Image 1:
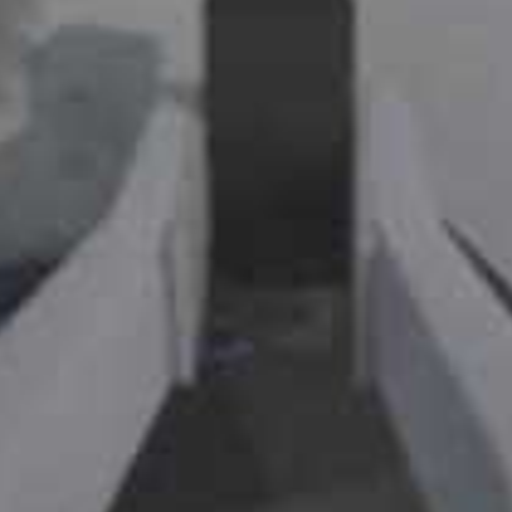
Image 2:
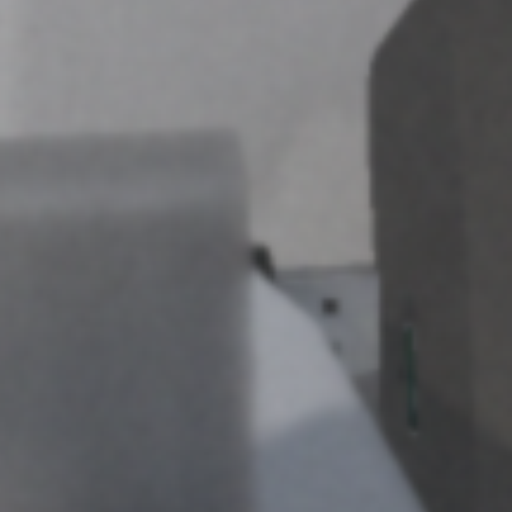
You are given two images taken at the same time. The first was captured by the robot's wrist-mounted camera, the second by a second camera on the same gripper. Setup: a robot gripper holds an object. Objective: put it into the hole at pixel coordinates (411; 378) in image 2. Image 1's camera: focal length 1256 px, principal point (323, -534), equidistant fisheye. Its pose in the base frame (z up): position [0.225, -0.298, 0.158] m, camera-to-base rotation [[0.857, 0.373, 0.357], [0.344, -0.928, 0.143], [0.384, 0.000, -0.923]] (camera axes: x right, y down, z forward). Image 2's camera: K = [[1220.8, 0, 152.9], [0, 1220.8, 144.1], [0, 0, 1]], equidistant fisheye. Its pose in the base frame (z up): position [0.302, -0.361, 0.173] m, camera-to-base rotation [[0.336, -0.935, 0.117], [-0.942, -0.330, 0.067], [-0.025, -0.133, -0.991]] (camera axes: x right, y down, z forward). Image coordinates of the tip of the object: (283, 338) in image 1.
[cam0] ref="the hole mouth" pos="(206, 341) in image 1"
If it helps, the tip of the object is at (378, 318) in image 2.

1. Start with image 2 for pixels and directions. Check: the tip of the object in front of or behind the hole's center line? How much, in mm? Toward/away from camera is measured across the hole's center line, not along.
In front, 8.8 mm
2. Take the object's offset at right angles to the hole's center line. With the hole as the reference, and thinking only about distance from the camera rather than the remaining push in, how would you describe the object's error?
Closer to the camera than the target
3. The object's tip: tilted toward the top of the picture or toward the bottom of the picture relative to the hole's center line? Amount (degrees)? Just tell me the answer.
0°
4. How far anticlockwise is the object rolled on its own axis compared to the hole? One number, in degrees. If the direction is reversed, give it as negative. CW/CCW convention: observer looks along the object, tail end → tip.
-23
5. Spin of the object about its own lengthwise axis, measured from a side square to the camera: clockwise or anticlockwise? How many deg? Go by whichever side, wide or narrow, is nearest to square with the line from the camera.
Clockwise, 24°
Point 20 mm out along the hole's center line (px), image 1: (200, 225)
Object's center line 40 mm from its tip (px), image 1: (279, 76)
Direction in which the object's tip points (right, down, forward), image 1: [0.00, 1.00, 0.00]
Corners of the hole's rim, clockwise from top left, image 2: (405, 325), (412, 326), (417, 433), (409, 428)
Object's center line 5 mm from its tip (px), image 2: (334, 320)
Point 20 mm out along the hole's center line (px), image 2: (246, 388)
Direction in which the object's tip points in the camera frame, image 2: [1.00, -0.04, -0.02]
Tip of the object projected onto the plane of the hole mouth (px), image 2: (422, 315)
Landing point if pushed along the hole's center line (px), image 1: (284, 366)
